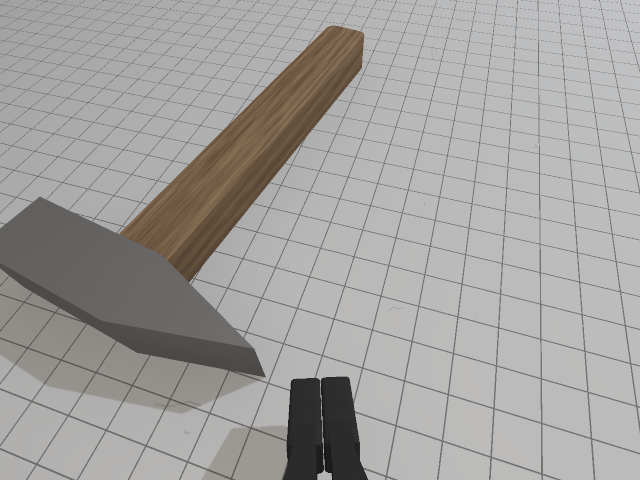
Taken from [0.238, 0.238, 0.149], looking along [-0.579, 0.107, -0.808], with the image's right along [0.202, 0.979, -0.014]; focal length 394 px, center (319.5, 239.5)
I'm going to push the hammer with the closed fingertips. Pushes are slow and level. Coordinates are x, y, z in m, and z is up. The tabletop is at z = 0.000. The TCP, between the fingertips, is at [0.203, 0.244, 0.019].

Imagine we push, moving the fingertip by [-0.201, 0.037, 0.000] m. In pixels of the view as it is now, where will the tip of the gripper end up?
[313, 52]

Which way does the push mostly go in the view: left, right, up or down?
up

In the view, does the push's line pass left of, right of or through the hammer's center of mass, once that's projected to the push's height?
Right of it

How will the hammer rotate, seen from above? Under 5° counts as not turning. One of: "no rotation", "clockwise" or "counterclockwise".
counterclockwise
